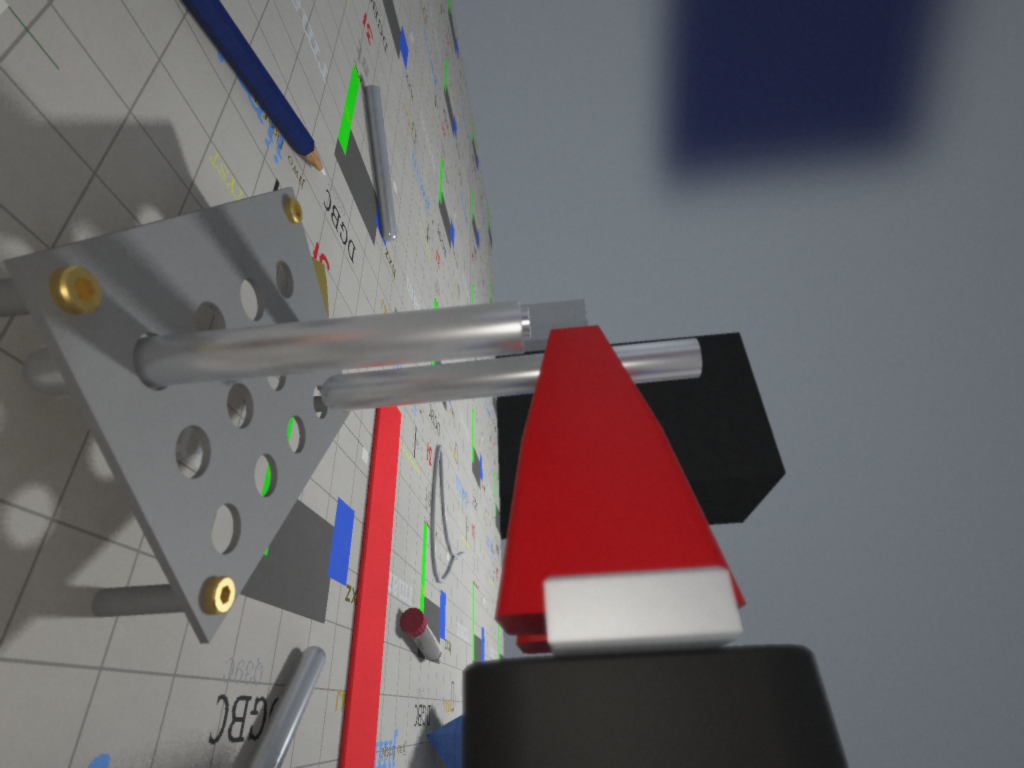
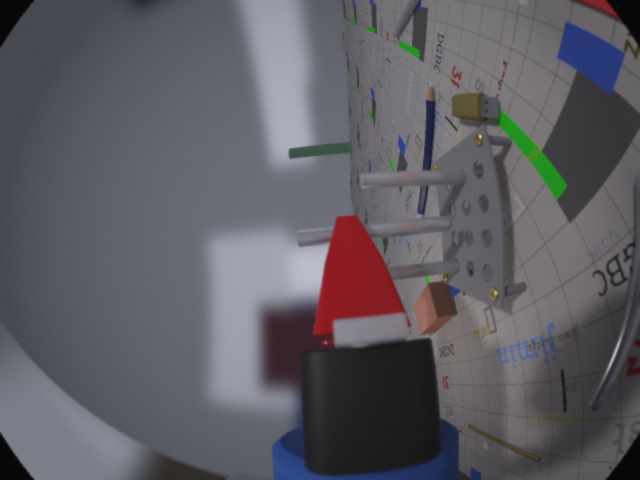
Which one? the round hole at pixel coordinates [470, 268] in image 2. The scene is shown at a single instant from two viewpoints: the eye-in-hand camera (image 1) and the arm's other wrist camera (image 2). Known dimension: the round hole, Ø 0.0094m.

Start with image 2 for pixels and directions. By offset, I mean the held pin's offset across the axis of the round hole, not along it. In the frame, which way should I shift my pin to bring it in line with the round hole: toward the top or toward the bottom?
bottom
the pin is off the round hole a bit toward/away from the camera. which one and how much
toward, 5.9 mm
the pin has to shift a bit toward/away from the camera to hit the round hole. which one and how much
away, 5.9 mm
